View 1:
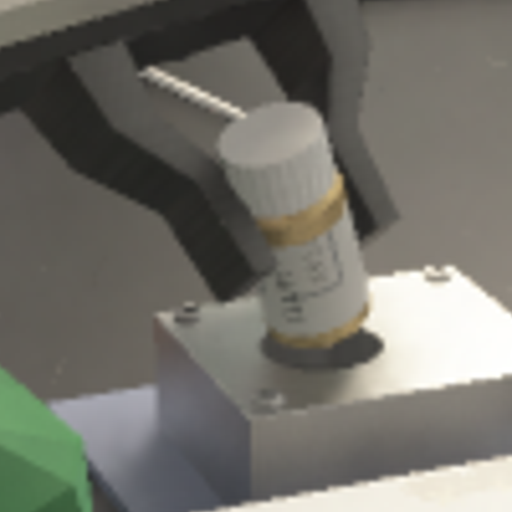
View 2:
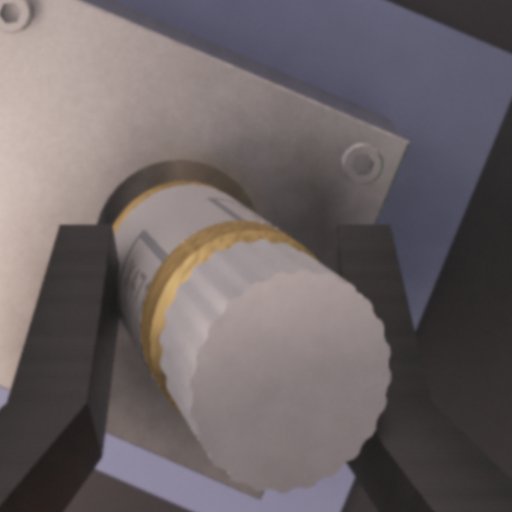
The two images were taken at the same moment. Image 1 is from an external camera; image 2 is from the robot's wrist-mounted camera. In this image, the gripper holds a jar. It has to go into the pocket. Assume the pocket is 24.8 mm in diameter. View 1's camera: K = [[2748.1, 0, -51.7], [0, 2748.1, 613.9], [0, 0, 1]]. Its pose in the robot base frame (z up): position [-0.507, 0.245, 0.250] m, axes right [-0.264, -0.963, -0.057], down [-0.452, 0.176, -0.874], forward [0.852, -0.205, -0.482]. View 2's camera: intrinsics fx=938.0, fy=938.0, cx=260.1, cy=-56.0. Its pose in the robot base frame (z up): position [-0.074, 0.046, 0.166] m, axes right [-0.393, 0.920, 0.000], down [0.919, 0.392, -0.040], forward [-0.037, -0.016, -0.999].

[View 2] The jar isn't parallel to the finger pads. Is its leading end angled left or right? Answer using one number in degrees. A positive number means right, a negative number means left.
-19
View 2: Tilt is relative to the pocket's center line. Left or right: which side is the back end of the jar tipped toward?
Right
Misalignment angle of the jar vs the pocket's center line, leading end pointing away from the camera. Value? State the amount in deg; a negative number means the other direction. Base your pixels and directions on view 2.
7
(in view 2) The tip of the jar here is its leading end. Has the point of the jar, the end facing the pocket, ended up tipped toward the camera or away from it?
Away from it
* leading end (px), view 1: [321, 320]
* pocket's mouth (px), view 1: [321, 345]
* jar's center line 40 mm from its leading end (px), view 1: [275, 156]
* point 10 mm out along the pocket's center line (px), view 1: [321, 299]
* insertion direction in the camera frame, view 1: [0.06, 0.87, 0.48]
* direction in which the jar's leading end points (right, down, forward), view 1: [0.30, 0.71, 0.64]
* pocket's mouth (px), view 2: [178, 245]
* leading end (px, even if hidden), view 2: [176, 256]
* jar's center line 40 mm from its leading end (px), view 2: [275, 359]
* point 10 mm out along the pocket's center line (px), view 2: [172, 266]
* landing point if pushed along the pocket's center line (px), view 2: [179, 245]
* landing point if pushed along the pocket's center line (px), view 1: [320, 345]
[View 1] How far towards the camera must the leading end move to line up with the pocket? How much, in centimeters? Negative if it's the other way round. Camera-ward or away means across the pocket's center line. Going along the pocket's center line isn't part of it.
-0.01
